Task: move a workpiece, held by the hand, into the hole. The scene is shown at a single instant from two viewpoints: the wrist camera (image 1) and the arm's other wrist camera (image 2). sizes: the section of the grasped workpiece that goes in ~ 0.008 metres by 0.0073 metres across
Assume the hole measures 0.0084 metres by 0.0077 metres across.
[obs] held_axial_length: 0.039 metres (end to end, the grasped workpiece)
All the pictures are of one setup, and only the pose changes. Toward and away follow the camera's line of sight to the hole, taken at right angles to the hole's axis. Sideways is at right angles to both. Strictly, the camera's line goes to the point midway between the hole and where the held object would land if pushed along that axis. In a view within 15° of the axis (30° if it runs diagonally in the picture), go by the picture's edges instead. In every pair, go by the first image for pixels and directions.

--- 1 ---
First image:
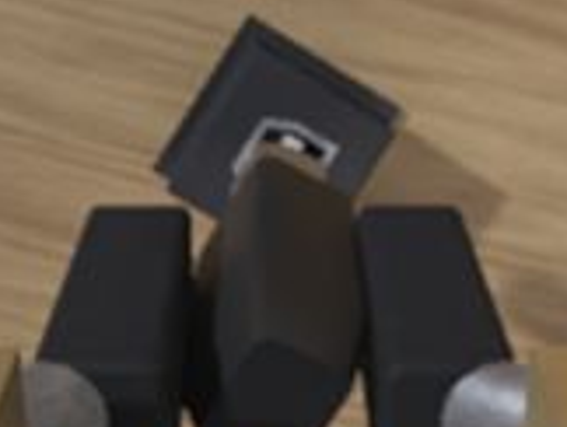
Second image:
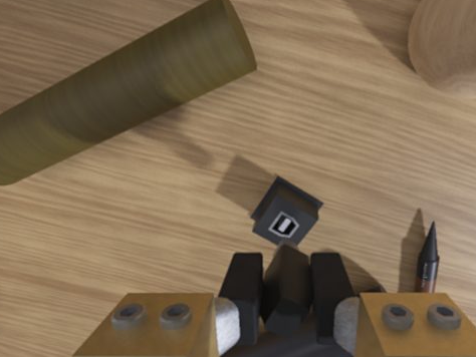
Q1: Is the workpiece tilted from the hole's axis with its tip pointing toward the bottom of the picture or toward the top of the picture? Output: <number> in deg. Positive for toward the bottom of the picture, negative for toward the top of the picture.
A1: -10
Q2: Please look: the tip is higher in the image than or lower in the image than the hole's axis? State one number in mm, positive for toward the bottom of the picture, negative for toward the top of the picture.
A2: -2
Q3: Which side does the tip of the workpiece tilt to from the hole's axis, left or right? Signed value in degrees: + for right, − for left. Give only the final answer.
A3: +3
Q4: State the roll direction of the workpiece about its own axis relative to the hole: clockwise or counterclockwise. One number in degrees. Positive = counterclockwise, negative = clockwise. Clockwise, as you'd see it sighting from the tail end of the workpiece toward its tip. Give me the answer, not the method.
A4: +3

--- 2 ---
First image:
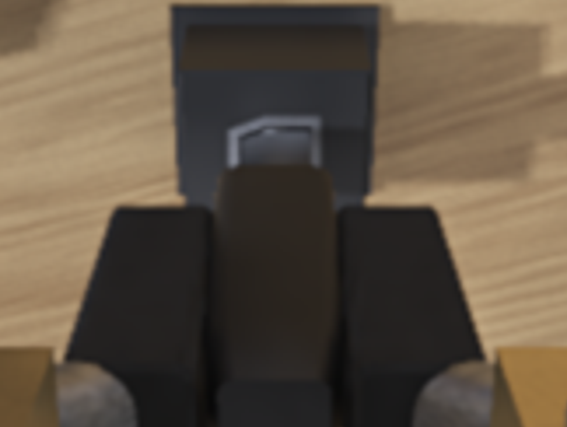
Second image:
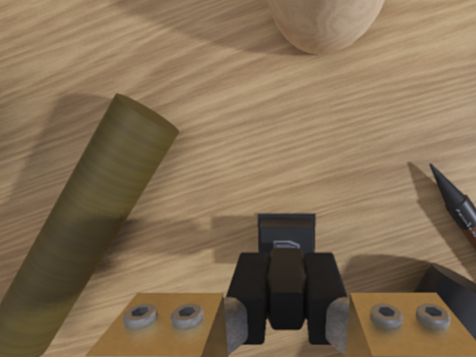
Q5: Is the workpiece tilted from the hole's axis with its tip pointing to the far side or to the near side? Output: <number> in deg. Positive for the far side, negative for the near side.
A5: 0
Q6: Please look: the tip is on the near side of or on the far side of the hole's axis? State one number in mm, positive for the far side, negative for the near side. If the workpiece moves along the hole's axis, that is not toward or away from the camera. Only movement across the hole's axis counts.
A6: 0
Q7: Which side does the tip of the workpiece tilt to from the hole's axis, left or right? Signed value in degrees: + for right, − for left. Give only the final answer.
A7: 0
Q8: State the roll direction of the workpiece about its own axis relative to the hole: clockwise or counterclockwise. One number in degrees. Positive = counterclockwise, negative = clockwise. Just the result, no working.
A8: 0

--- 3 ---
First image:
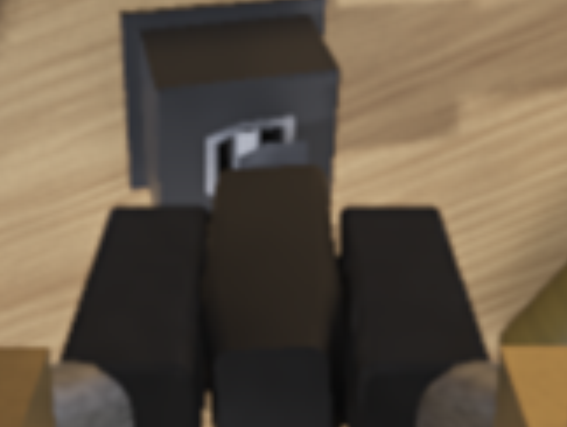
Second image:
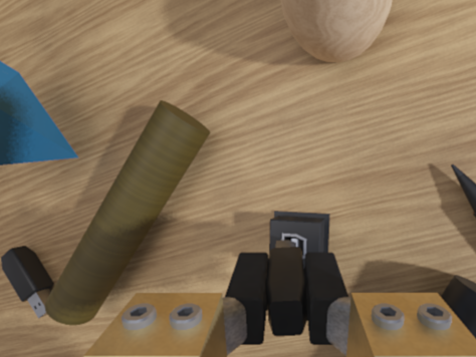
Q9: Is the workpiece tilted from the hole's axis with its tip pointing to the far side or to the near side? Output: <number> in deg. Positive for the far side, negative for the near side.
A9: +17
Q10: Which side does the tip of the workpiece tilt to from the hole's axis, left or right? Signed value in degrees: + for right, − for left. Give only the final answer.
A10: +9
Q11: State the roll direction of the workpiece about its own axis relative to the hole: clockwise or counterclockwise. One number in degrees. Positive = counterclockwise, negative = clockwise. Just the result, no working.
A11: +3

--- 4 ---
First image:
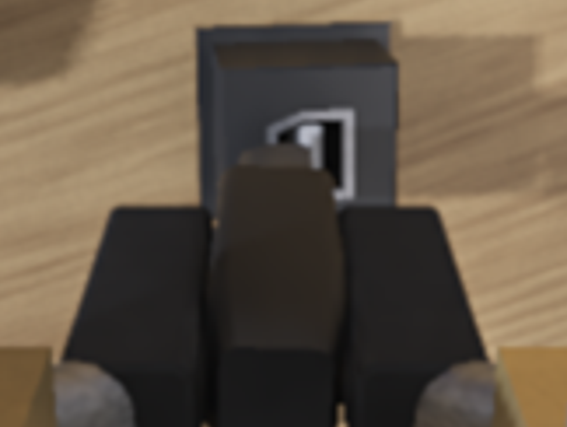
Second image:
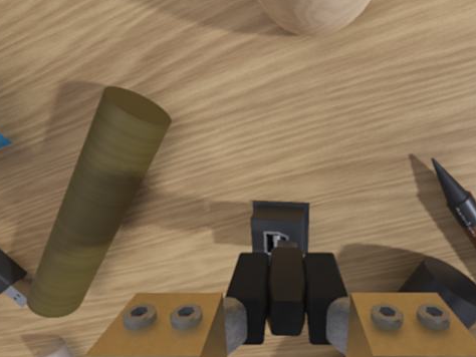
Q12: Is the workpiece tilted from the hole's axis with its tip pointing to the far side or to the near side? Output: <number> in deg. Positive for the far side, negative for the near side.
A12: -2
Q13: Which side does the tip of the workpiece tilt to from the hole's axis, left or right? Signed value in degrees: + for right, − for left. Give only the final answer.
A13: +8
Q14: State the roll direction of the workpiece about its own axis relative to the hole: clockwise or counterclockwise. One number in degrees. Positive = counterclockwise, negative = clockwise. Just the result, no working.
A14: -2
